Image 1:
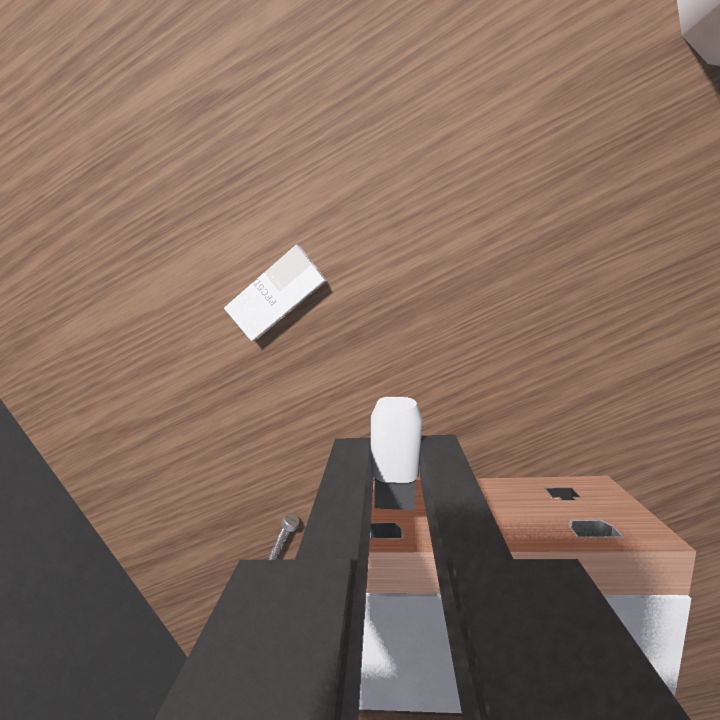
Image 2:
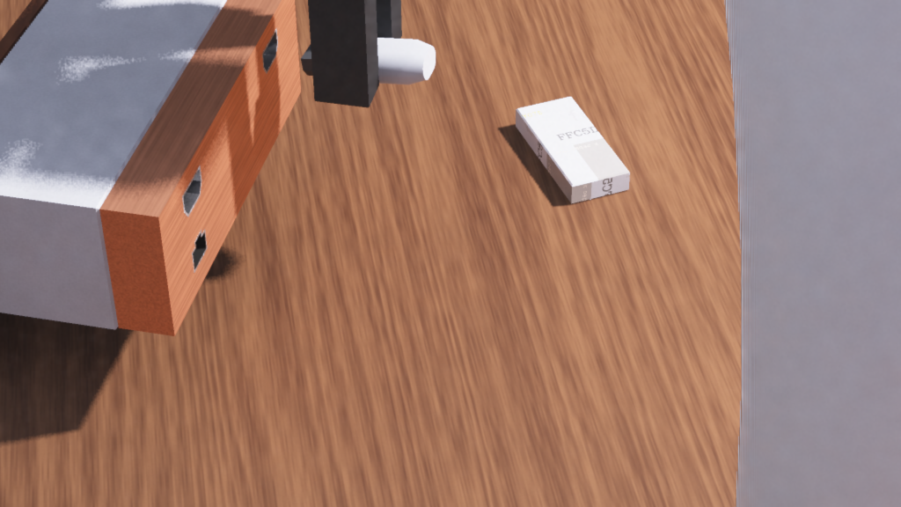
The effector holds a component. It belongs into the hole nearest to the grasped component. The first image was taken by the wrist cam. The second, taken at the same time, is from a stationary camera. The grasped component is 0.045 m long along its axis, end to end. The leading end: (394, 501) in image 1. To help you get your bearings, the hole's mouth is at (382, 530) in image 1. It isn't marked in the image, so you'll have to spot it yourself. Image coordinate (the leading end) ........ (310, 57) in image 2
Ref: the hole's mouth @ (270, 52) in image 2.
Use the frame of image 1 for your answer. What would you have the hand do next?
Swing the component's tail end 4° left and 7° away from the camera, pivoting on its leading end. Shift the component 5.6 mm left and 4.4 mm away from the camera. Then slide it straight in.
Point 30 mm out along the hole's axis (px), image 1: (378, 467)
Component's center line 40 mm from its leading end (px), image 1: (396, 414)
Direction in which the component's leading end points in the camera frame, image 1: [0.01, 0.94, 0.34]
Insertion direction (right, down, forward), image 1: [0.07, 0.97, 0.21]
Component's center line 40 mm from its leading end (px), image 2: (416, 62)
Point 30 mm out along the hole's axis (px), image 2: (350, 62)
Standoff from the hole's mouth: 16.8 mm
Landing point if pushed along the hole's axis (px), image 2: (264, 51)
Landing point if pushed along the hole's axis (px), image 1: (396, 537)
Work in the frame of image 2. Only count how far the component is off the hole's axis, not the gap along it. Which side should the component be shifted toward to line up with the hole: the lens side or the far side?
the far side
